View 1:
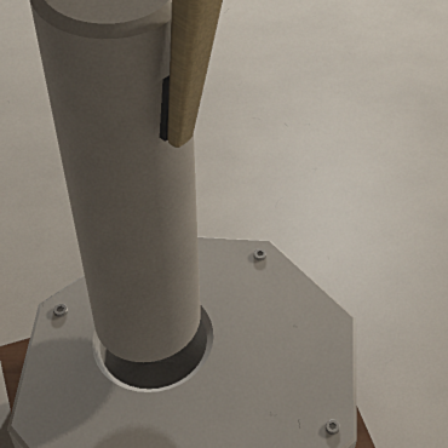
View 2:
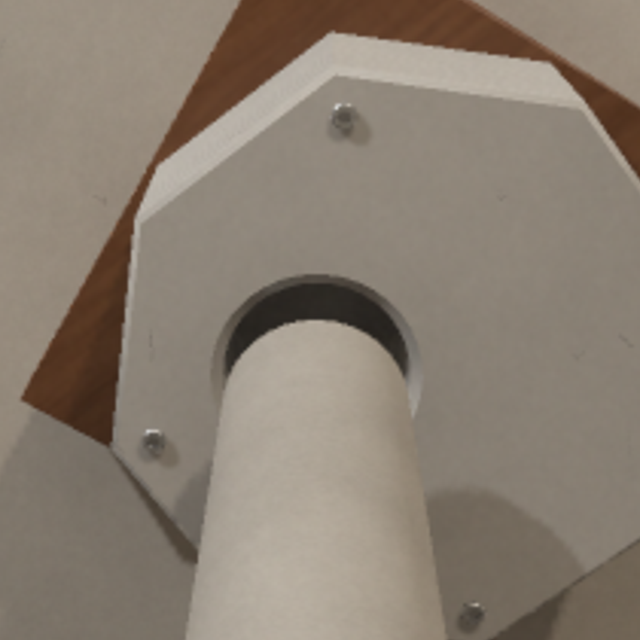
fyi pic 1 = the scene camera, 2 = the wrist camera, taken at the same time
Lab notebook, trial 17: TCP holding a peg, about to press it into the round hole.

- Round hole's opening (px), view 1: (153, 338)
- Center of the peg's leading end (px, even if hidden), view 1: (148, 319)
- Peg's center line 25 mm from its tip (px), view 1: (142, 271)
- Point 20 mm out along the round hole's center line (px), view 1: (149, 302)
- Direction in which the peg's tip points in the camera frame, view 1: [-0.13, 0.65, 0.75]
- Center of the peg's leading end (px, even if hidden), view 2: (316, 406)
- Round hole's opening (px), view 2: (316, 377)
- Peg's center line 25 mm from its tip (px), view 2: (316, 460)
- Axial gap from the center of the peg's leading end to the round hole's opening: 11.9 mm
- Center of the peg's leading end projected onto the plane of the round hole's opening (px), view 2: (316, 383)
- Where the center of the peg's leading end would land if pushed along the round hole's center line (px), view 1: (150, 340)
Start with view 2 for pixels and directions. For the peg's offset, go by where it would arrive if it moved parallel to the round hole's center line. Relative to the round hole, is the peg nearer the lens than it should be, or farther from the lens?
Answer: Farther
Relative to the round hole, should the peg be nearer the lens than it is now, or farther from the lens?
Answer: Nearer
